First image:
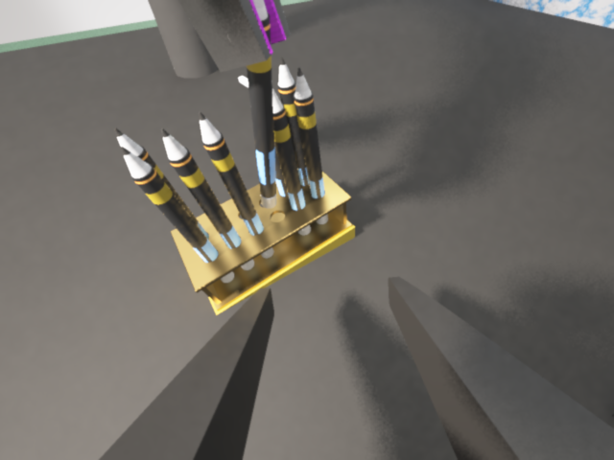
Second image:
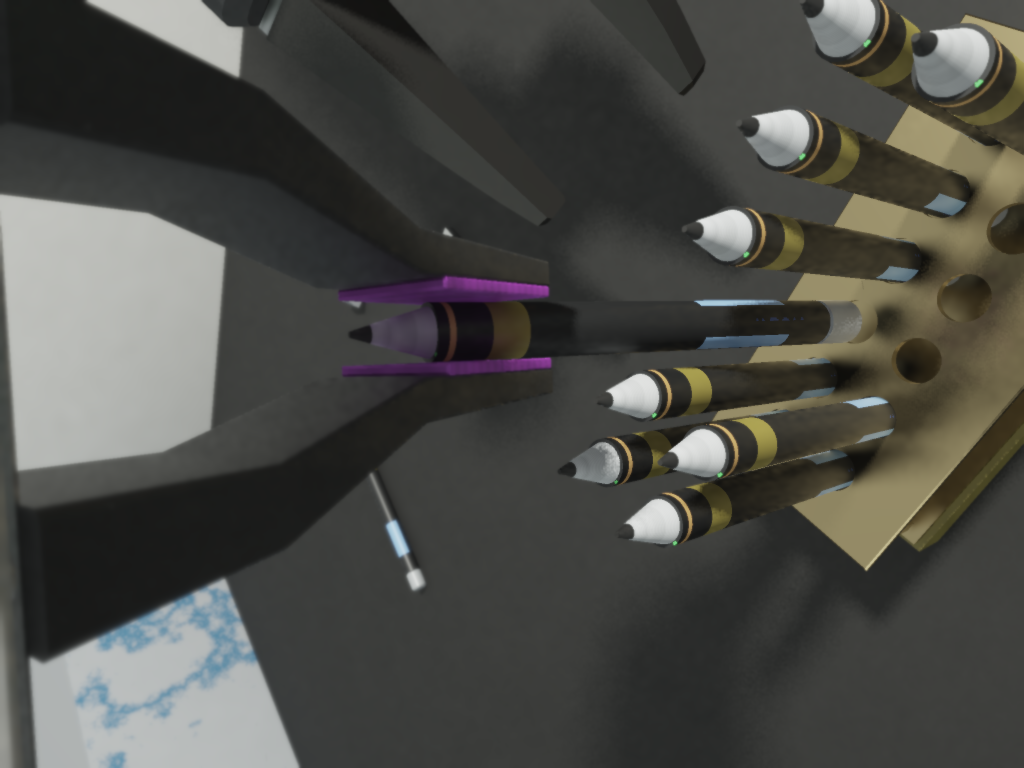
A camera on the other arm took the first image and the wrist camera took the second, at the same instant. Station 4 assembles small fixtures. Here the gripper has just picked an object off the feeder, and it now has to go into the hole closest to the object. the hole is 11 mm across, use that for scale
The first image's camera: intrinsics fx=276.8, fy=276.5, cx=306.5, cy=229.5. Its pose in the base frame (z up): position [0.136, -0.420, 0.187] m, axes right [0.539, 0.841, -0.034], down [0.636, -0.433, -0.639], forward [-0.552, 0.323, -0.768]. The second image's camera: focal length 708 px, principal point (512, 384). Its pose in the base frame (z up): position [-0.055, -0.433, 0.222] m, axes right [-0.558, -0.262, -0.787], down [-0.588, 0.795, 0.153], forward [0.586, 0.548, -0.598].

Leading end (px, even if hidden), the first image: (269, 203)
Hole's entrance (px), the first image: (277, 216)
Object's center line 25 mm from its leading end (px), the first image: (267, 177)
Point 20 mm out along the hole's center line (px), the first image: (270, 196)
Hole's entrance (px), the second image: (854, 321)
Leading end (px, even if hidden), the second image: (845, 321)
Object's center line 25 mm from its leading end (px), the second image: (771, 323)
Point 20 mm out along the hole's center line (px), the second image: (818, 321)
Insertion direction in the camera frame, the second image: [0.75, -0.06, 0.66]
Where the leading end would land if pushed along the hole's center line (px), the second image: (867, 321)
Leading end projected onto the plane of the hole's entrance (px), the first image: (273, 215)
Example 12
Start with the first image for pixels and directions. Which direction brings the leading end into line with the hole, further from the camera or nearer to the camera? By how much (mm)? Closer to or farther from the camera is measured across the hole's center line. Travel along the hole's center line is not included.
Nearer, 2.1 mm
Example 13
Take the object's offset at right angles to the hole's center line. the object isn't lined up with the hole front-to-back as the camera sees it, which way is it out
back, away from the camera
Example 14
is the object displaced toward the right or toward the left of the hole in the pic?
toward the left
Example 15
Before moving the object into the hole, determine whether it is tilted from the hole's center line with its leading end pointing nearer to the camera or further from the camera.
Further
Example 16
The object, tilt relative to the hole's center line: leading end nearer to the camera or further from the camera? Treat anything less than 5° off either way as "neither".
Further
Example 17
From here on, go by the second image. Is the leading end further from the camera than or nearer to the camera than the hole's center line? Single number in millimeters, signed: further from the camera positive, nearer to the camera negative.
-3.1
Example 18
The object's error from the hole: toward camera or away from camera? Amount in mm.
Toward camera, 3.1 mm.
